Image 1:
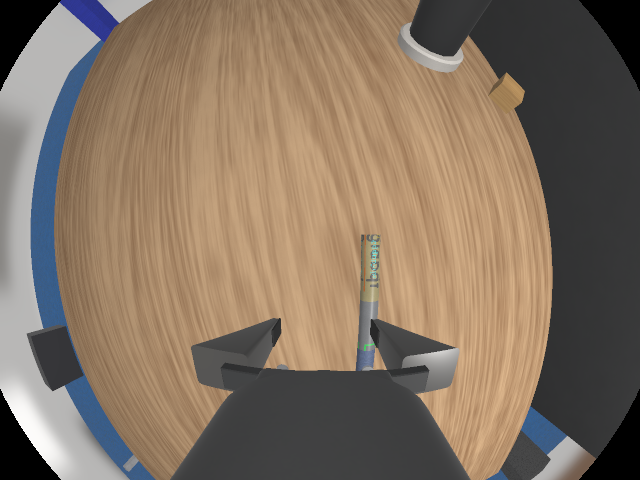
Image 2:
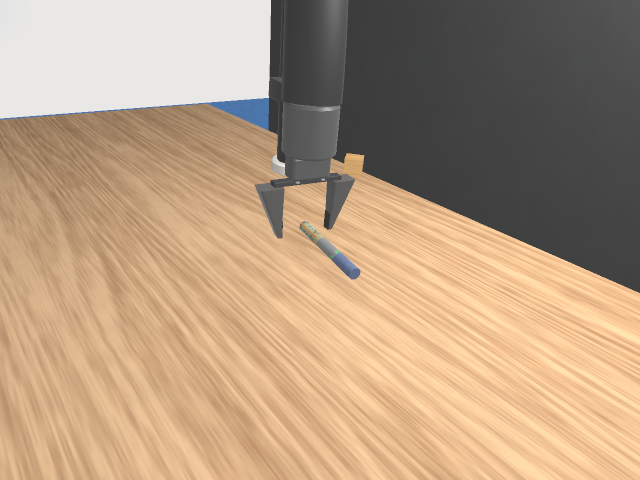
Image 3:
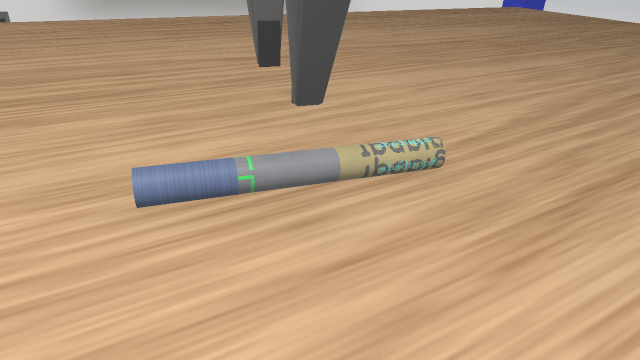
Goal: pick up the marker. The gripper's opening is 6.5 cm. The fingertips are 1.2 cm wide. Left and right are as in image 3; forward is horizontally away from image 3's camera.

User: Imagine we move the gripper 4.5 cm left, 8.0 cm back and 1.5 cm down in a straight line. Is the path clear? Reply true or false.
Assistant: true
